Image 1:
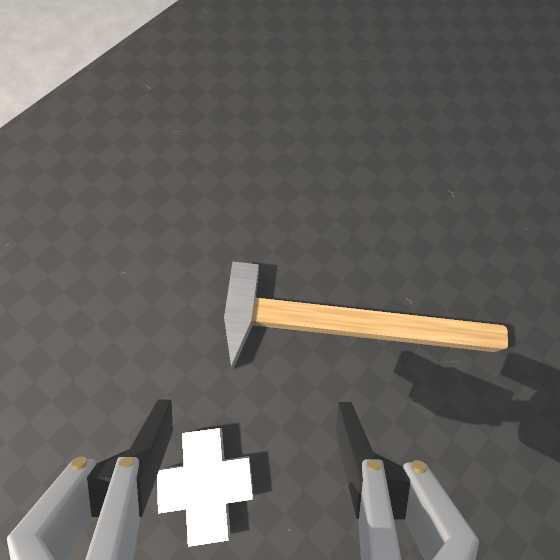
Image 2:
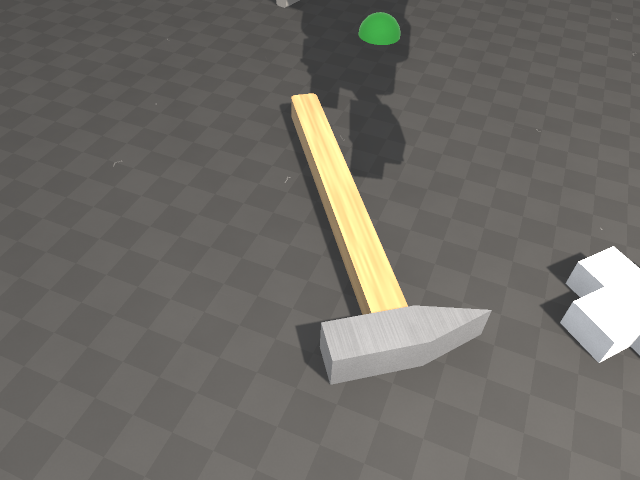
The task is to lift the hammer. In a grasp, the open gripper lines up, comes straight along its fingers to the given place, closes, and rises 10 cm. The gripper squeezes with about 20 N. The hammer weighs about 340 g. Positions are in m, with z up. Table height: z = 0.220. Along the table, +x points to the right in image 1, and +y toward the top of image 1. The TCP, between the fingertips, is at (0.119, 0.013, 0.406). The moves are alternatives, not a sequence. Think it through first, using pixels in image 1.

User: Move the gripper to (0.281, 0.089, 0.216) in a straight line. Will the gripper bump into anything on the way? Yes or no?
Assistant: Path of the gripper's tip: (255, 416) to (439, 333)
Height above the table: 0.186 m to -0.004 m
After 0.228 m, a finger hits the hammer at (473, 345).
Answer: Yes

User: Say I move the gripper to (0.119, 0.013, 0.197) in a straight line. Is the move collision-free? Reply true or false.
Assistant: Path of the gripper's tip: (255, 416) to (259, 421)
Height above the table: 0.186 m to -0.023 m
After 0.163 m, a finger hits the cross-shaped part at (213, 429).
Answer: false

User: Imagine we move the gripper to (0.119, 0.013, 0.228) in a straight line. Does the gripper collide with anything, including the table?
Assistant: Path of the gripper's tip: (255, 416) to (259, 421)
Height above the table: 0.186 m to 0.008 m
After 0.161 m, a finger hits the cross-shaped part at (212, 429).
Answer: Yes

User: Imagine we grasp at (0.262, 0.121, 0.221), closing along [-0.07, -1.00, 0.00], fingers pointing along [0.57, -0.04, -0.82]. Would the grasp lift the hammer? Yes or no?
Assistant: Open fingertips: (417, 335) and (415, 262)
Their height above the table: 0.001 m
Way in: a finger hits the hammer at (399, 330).
Answer: No

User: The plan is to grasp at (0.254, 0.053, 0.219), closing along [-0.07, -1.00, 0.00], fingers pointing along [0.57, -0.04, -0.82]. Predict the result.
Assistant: Open fingertips: (415, 415) and (413, 334)
Their height above the table: -0.001 m
Way in: a finger hits the hammer at (394, 327).
Answer: A finger hits the hammer on the way in.
